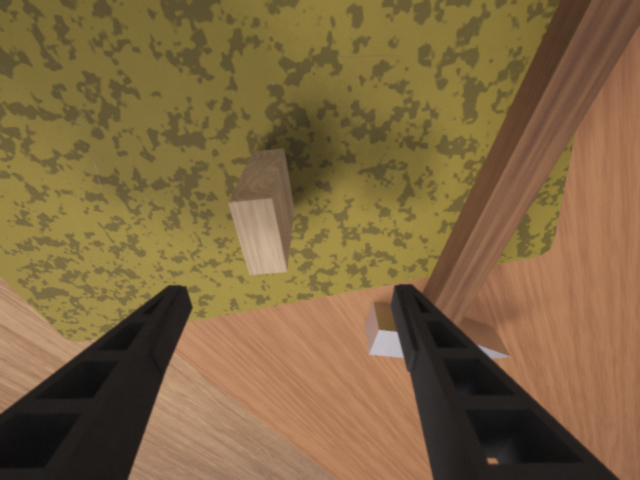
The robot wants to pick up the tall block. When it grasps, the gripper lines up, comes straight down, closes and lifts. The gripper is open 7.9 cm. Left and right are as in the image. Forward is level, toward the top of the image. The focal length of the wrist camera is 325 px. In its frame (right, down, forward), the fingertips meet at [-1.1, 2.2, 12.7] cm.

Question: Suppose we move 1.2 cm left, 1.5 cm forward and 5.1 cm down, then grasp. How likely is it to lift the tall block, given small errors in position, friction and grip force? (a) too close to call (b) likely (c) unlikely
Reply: b
